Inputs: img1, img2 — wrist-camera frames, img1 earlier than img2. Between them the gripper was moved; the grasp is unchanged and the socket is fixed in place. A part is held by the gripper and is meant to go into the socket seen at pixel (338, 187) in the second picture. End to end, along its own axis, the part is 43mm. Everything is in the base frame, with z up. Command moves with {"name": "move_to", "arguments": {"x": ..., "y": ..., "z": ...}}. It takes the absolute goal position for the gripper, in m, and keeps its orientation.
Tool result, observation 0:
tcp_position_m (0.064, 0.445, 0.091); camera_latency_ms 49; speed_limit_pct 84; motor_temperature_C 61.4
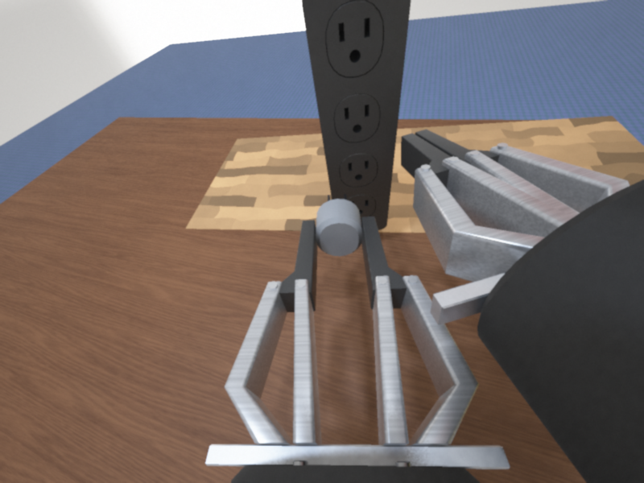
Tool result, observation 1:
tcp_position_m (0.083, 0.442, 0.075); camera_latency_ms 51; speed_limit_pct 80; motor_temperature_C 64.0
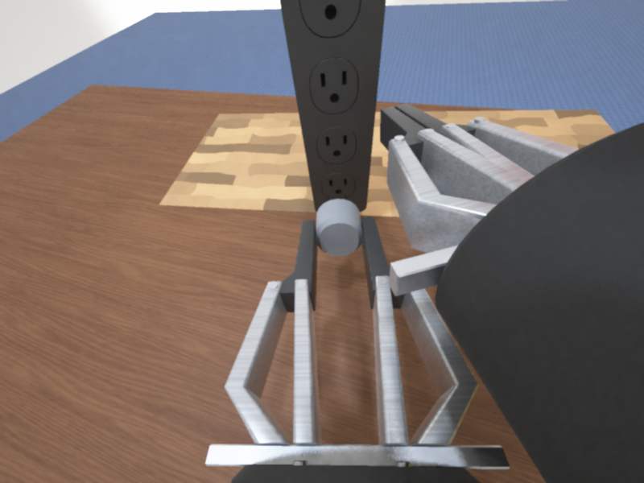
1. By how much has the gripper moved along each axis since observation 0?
(0.019, -0.003, -0.016)

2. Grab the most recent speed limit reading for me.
80%

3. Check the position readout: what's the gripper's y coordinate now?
0.442

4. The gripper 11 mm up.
{"name": "move_to", "arguments": {"x": 0.083, "y": 0.442, "z": 0.086}}
